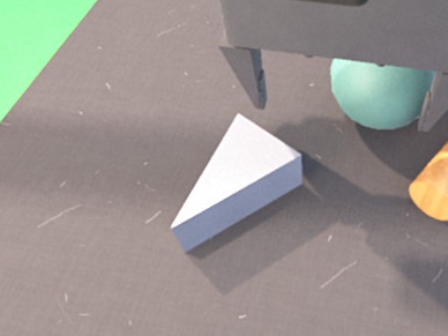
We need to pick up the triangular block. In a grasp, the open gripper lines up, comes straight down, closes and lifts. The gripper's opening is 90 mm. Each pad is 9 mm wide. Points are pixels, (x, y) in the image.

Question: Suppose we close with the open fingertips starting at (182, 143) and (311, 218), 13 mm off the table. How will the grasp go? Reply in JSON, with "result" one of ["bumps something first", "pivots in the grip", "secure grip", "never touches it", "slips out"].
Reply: {"result": "secure grip"}
